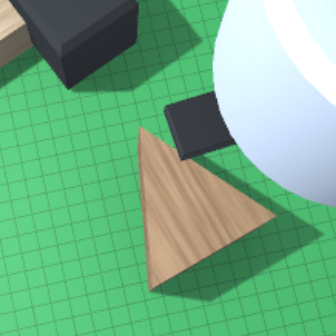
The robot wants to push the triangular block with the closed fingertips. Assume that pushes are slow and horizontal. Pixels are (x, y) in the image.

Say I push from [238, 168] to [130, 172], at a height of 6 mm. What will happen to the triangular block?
It slides, and turns counterclockwise by about 30° (seen from above).
